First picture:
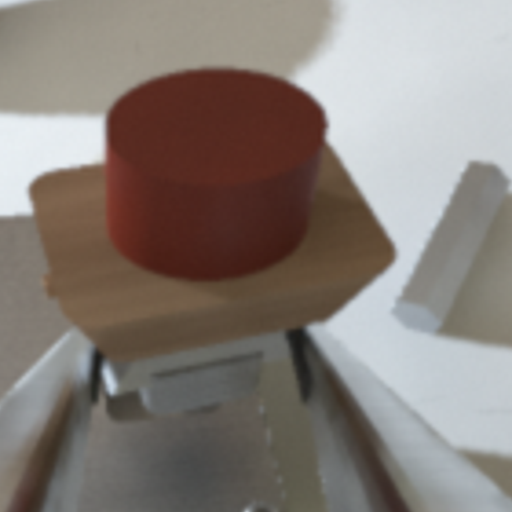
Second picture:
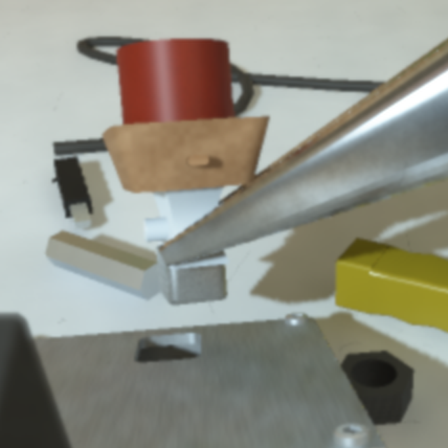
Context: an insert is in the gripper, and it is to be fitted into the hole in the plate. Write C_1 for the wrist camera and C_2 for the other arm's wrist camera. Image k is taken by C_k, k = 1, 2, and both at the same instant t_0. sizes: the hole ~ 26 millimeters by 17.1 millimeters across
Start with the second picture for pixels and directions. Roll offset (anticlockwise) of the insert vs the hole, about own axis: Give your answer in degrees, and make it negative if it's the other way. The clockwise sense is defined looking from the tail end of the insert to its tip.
+9
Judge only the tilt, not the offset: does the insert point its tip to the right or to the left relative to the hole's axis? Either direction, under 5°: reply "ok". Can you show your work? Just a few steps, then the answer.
Tip at [193, 296]
50 mm back along its center line: [177, 109]
If it were straight, that would be at [178, 109]
The difference has a component of 0.9 px to the left
At about 3.82 px/mm, that's 0.9 / 3.82 = 0.2 mm
Its tail end leans asin(0.2 / 50) = 0° that way
So: ok
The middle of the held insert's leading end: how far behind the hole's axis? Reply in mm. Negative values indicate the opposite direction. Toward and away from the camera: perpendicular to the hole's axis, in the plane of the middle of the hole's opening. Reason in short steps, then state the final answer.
The second picture: tip at [193, 296], hole at [168, 347]
The first picture: tip at [194, 378], hole at [162, 386]
Let g be the gap along the axis, d the offset away from the second picture's camera, and s the offset to the right in the second picture
s ≈ 7.5 mm
In the second picture it looks 13.0 mm out along the axis: 0.97 g + 0.26 d = 13.0
In the first picture it looks 7.0 mm across the axis (right is positive): 0.99 d + 0.13 s = 7.0
Solving: g = 11.8 mm, d = 6.1 mm
So: +6.1
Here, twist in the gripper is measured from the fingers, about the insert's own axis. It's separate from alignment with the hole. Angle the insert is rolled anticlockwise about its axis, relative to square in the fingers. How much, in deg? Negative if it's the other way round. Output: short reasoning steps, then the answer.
Across its tip, its midline runs from [165, 299] to [220, 293]
Square in the fingers, that would run from [165, 297] to [220, 294]
So it's rolled about 17° anticlockwise
So: +17
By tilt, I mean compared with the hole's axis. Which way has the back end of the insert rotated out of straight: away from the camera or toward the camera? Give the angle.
Away from the camera, 3°
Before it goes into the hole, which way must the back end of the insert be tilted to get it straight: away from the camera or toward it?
The back end must be tilted 3° toward the camera.
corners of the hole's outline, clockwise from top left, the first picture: [101, 363], [212, 351], [224, 411], [107, 424]
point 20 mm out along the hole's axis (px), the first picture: [159, 330]
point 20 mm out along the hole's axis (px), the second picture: [162, 272]
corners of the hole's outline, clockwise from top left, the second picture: [139, 337], [200, 332], [201, 357], [132, 363]
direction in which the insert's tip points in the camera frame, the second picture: [0.07, 0.99, 0.10]
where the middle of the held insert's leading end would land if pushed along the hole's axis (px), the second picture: [196, 338]
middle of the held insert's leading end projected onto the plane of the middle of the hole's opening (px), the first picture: [194, 409]
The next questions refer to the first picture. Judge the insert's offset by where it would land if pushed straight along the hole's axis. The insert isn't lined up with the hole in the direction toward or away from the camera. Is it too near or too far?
Too near
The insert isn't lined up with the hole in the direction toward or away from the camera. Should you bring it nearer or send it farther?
Farther
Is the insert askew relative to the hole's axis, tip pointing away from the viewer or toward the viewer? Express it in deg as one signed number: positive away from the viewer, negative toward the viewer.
-1
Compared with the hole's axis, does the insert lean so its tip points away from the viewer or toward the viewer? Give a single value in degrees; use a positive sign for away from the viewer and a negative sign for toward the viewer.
-1
